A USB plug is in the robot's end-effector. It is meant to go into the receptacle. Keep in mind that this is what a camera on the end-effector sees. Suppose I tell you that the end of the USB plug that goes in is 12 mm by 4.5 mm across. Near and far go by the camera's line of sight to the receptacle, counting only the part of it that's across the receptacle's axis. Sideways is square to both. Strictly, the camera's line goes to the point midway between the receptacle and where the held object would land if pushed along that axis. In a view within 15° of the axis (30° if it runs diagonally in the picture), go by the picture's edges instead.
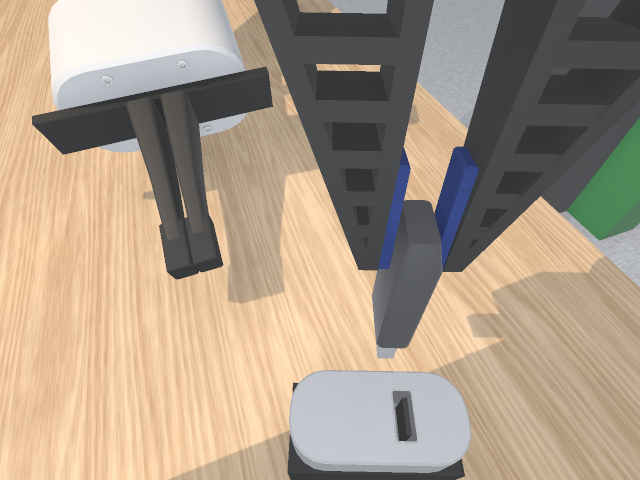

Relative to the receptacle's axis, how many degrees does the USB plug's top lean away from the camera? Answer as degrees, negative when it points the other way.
1

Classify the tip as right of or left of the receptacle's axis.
left

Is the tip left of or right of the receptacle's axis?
left

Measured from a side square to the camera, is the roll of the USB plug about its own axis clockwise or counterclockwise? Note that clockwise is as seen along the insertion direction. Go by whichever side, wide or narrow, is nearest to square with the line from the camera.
counterclockwise

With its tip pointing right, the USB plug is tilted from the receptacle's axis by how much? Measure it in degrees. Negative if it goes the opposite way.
1

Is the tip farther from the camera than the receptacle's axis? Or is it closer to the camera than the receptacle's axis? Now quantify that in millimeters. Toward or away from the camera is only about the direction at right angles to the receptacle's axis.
farther, 13.1 mm

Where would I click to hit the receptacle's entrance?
(404, 415)

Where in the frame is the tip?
(383, 338)

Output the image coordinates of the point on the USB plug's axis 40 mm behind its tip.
(410, 253)

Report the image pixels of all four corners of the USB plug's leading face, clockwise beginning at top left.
(373, 319), (388, 320), (393, 359), (377, 358)

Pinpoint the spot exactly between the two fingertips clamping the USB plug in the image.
(407, 258)

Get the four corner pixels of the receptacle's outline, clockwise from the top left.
(392, 390), (410, 391), (417, 441), (397, 441)

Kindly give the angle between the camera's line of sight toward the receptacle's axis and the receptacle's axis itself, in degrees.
18°

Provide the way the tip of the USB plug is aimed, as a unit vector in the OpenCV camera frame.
[0.00, 0.65, 0.76]

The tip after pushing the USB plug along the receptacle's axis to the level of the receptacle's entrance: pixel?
(379, 349)

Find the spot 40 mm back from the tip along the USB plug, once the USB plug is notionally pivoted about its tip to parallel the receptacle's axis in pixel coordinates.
(412, 256)

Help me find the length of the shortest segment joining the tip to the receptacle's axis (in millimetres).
19.2 mm
